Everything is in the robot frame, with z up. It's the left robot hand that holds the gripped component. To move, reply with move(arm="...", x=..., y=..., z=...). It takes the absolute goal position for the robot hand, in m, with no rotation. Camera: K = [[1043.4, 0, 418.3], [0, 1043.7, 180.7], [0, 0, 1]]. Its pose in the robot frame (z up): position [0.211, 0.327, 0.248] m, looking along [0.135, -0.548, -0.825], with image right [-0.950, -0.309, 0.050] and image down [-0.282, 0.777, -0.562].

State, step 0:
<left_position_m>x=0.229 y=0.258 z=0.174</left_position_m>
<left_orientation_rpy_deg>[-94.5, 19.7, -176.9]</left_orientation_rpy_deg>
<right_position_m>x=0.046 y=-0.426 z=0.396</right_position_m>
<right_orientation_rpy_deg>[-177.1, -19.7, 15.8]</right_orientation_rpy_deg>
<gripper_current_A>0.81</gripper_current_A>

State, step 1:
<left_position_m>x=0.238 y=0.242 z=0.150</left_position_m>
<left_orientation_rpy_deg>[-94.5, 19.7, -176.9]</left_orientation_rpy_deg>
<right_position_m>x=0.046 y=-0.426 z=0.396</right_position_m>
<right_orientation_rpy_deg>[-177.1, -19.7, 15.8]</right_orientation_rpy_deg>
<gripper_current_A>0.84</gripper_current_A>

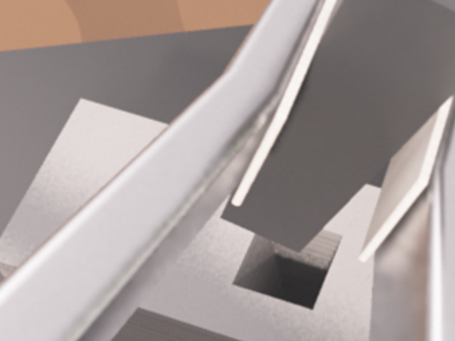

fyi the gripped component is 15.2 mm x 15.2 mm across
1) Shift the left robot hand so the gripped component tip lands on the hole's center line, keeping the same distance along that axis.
move(arm="left", x=0.239, y=0.241, z=0.150)
